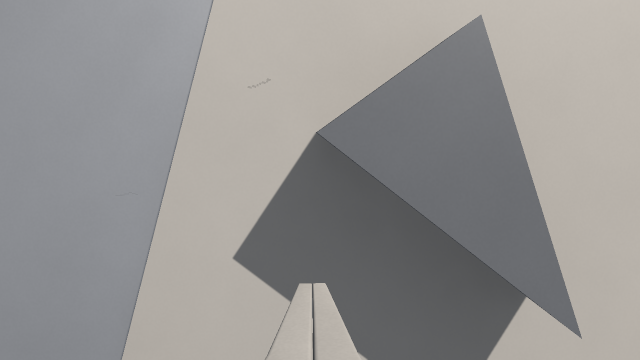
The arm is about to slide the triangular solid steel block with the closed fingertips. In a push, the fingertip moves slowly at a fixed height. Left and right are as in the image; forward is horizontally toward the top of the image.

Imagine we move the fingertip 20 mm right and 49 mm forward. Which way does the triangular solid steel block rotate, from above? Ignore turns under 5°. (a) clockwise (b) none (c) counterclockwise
a
